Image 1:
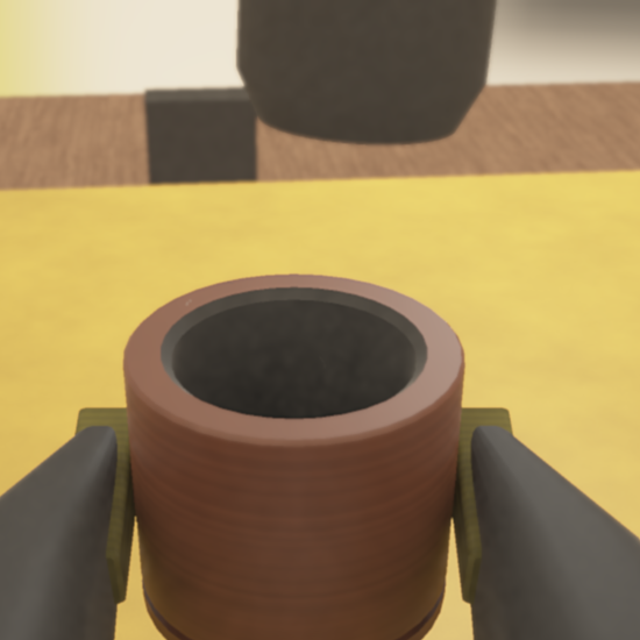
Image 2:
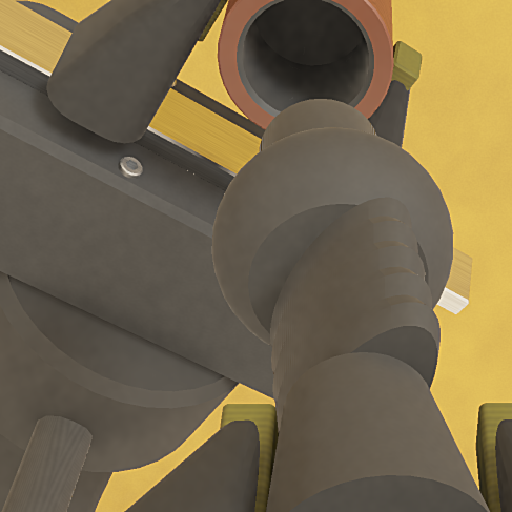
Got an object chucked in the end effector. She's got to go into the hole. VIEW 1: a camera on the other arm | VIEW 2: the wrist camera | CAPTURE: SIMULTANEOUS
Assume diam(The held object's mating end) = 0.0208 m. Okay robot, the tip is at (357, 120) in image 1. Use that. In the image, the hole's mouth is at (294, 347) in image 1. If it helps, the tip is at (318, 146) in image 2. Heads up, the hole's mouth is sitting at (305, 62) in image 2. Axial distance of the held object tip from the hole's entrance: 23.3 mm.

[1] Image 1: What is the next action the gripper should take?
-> Swing the object's back end 3° left and 6° towards the camera, pivoting on its tip. Shift the object 5 mm left and 2 mm away from the camera. Then slide it straight in.
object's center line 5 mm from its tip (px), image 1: (361, 59)
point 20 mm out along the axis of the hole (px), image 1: (294, 147)
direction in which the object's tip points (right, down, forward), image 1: [-0.05, 0.89, 0.45]
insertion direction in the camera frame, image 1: [0.00, 0.84, 0.54]
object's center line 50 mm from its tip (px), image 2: (341, 301)
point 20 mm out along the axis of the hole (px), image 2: (300, 111)
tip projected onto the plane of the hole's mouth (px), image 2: (323, 87)
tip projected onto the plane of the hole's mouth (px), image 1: (350, 360)
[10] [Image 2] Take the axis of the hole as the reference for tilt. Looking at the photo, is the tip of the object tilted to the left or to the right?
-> To the left.
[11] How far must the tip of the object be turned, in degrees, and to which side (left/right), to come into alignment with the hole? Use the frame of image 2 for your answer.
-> 5 degrees, right
